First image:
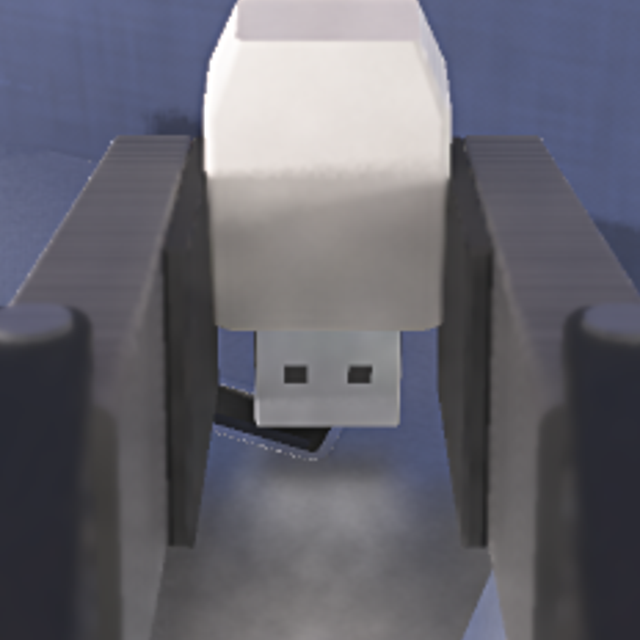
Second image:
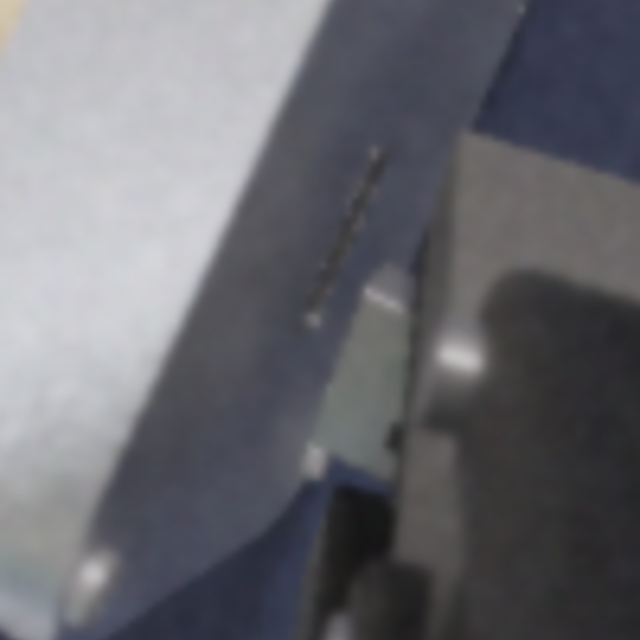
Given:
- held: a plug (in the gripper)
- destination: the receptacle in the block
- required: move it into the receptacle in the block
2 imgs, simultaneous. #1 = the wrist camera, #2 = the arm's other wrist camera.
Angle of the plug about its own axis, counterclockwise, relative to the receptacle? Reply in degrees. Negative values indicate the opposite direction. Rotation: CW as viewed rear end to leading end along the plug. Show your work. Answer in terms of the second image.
Across its leading end, its midline runs from (319, 428) to (373, 274)
Matched to the receptacle, that would run from (308, 439) to (383, 265)
So it's rolled about 22° counterclockwise
Answer: 22

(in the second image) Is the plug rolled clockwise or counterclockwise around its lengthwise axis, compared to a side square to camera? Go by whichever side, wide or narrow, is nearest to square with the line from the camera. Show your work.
Across its leading end, its midline runs from (319, 428) to (373, 274)
Square to the camera, that would run from (304, 440) to (386, 266)
So it's rolled about 32° counterclockwise
Answer: counterclockwise

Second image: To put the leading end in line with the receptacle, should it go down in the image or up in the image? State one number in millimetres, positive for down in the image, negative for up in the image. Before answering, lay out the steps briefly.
Leading end at (346, 352), receptacle at (344, 239)
Gap along the axis ≈ 3.2 mm
Pushed straight in, it lands at (302, 330)
Its miss has a component of 99.6 px down in the image
Scale that way ≈ 15.77 px/mm
Offset = 99.6 / 15.77 = 6.3 mm
Answer: -6.3

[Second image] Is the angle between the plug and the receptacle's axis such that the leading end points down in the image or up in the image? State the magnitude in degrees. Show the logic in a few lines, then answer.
Leading end at (346, 352)
10 mm back along its center line: (484, 419)
If it were straight, that would be at (484, 421)
The difference has a component of 1.9 px up in the image
At about 16.22 px/mm, that's 1.9 / 16.22 = 0.1 mm
Its rear end leans asin(0.1 / 10) = 1° that way, so its leading end points down in the image
Answer: down, 1°
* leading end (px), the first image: (327, 409)
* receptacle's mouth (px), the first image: (260, 416)
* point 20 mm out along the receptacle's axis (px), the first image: (260, 227)
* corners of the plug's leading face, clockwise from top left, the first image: (257, 392), (397, 392), (399, 428), (255, 428)
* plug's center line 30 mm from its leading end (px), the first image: (327, 107)
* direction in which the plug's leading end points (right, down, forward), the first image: [0.00, 0.88, 0.48]
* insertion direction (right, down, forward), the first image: [-0.02, 0.88, 0.48]
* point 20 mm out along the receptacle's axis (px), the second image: (621, 375)
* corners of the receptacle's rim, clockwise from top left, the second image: (375, 153), (390, 152), (313, 324), (295, 330)
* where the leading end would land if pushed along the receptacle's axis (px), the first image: (327, 439)

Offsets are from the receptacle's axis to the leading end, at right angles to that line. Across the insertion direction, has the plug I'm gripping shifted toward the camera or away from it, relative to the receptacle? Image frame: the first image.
It has shifted toward the camera.

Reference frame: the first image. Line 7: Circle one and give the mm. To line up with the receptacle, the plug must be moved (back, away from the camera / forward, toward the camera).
Back, away from the camera, 2.8 mm
